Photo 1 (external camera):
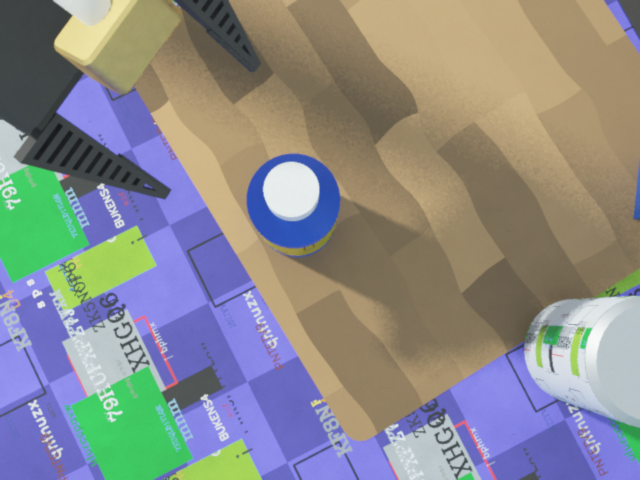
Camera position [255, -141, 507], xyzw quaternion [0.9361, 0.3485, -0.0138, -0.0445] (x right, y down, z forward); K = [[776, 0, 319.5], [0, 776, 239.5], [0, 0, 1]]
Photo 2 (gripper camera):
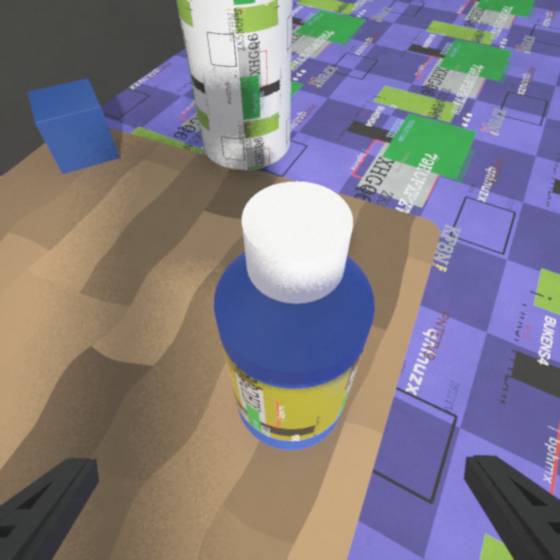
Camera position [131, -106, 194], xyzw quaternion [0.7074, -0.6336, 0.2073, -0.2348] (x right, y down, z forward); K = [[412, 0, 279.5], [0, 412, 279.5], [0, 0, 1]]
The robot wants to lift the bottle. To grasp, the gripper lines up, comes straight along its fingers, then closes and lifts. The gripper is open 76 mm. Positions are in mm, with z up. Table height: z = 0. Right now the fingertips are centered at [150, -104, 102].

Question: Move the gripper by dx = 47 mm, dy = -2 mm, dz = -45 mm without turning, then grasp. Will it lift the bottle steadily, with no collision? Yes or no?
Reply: Yes

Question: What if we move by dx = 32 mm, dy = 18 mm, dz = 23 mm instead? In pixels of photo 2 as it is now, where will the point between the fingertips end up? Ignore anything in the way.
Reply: [214, 273]

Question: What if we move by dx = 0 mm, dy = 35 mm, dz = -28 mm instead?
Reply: [152, 476]
